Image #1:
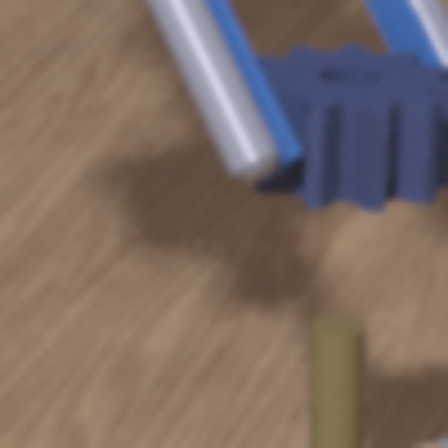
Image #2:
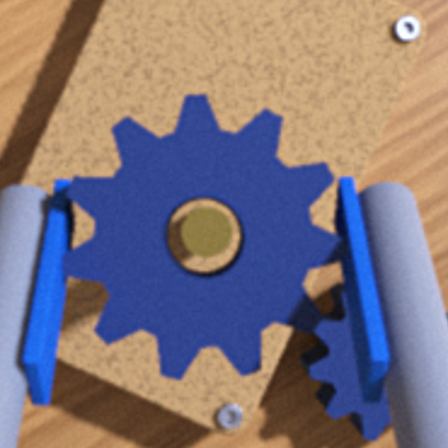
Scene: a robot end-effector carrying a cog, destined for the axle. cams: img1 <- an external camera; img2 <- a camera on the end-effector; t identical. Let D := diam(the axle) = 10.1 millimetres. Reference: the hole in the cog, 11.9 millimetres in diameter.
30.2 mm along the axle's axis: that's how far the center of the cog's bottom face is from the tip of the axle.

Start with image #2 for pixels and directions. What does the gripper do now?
Move the cog 1.3 mm right. Then slide it straight on.
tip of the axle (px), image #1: (338, 325)
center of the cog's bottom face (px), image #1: (347, 174)
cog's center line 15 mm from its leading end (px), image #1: (350, 98)
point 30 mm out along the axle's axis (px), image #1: (341, 176)
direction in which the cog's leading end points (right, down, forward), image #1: [-0.01, 0.97, 0.25]
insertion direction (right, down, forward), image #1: [0.01, 0.97, 0.26]
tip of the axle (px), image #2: (207, 232)
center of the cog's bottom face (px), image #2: (203, 235)
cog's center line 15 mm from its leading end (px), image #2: (203, 237)
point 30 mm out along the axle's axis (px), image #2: (211, 236)
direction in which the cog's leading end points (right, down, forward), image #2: [0.00, 0.01, 1.00]
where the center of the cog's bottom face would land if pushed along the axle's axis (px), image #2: (200, 231)
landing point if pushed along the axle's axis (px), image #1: (343, 323)
